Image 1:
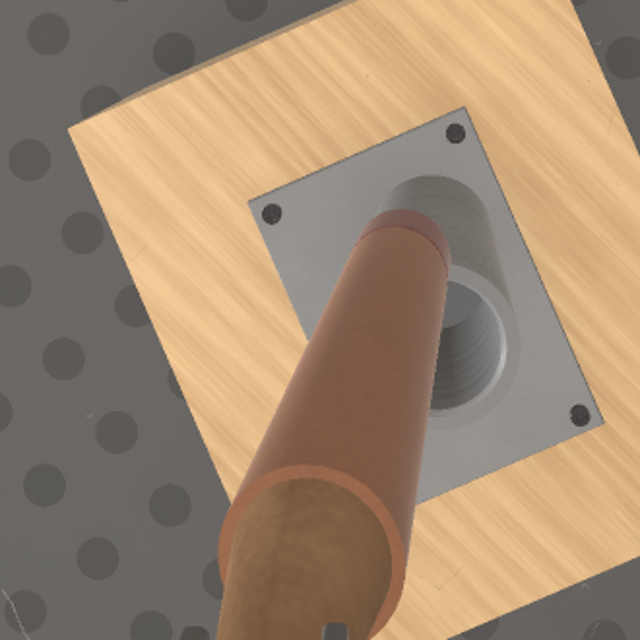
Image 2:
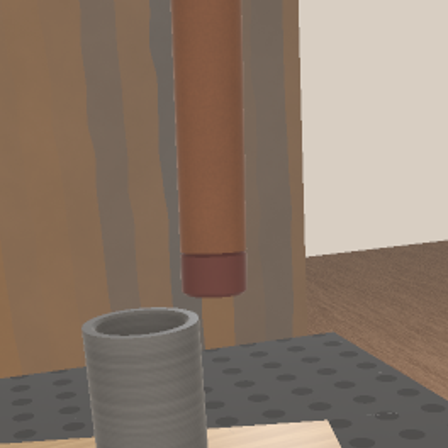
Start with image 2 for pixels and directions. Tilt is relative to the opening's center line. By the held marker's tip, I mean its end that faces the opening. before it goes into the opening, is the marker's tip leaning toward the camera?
yes
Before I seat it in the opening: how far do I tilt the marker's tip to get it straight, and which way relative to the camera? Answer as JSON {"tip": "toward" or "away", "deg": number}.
{"tip": "away", "deg": 4}
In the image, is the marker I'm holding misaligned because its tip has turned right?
No
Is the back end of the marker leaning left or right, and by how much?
Right, 2°
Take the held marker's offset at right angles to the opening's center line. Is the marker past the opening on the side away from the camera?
No
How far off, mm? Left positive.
-22.0 mm
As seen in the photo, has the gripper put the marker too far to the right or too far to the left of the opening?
It has put it too far to the right.
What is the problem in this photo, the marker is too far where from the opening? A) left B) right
B
